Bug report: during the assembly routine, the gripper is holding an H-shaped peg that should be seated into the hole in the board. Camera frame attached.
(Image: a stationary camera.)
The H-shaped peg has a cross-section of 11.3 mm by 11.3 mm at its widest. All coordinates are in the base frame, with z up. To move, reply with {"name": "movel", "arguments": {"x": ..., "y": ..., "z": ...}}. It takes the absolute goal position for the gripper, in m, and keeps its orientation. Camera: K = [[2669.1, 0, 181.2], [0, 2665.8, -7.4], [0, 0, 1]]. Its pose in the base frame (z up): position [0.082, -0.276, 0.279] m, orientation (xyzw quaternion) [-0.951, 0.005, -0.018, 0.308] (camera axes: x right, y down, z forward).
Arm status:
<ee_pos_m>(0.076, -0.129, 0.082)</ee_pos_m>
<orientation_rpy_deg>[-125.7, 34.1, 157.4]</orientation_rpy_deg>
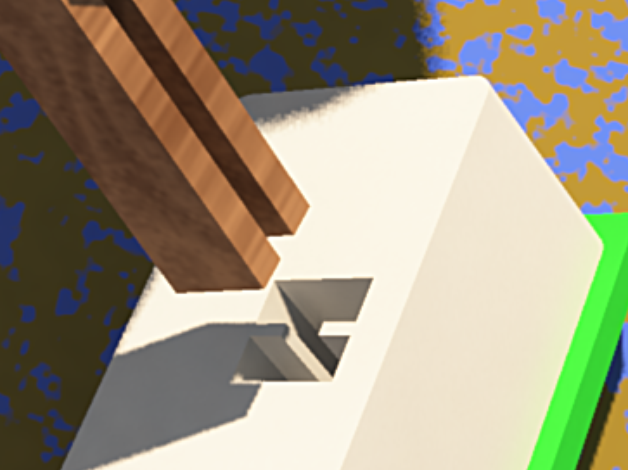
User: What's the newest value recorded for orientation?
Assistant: [-125.7, 34.1, 157.4]
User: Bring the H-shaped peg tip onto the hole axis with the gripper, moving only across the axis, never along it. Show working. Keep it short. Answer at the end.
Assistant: Now at (0.076, -0.129, 0.082)
Move by (-0.001, 0.000, 0.000)
x: 0.076 - 0.001 = 0.075
y: -0.129 + 0.000 = -0.129
z: 0.082 + 0.000 = 0.082
Answer: {"name": "movel", "arguments": {"x": 0.075, "y": -0.129, "z": 0.082}}
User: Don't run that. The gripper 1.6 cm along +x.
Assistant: {"name": "movel", "arguments": {"x": 0.092, "y": -0.129, "z": 0.082}}
